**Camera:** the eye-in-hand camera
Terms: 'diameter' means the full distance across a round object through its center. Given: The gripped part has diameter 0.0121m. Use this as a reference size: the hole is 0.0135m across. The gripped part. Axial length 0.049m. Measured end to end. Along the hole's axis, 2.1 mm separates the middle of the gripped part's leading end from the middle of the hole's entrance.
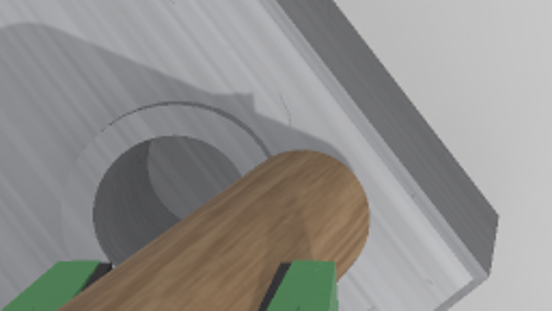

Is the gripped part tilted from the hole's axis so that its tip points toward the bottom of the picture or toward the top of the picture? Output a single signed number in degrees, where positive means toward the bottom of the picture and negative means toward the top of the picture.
1.5
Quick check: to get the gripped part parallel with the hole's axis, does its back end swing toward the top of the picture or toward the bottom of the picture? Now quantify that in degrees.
Down, 1.5 degrees
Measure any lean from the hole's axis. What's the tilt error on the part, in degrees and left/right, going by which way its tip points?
6.2° right
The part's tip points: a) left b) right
b
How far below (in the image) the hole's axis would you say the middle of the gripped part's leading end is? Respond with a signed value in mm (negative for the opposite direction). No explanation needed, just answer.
0.4
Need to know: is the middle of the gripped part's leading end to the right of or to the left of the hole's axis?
Right
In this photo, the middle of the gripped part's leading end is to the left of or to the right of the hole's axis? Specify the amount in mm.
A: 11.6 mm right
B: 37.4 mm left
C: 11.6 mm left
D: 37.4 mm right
A
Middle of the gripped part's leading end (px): [301, 218]
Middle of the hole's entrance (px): [171, 211]
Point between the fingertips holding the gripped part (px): [200, 295]
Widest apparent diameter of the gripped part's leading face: 139 px
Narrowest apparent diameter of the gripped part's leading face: 136 px
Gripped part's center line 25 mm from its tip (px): [212, 299]
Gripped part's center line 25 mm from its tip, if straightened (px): [249, 307]
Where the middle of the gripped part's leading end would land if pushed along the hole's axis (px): [304, 212]
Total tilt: 6.4 degrees
